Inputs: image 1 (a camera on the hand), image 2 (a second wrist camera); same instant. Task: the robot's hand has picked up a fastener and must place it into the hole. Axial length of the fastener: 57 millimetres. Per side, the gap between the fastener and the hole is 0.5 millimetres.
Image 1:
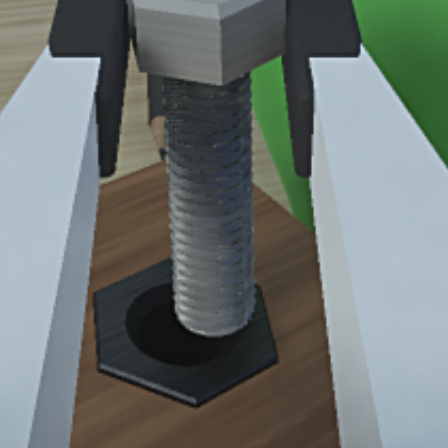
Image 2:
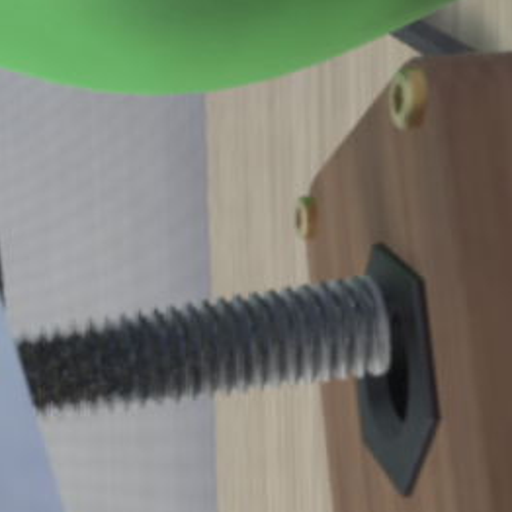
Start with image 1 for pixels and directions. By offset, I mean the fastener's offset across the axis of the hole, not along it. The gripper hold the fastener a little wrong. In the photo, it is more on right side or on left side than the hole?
Right side
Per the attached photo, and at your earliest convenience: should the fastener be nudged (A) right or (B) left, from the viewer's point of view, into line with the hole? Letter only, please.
B
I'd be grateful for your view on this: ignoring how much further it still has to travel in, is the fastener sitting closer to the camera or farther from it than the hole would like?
farther
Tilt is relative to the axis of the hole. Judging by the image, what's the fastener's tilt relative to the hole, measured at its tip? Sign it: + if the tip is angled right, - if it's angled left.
5.8°
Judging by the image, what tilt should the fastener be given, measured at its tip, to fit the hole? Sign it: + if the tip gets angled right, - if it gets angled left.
-5.8°
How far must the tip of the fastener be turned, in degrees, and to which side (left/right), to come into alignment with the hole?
5.8 degrees, left
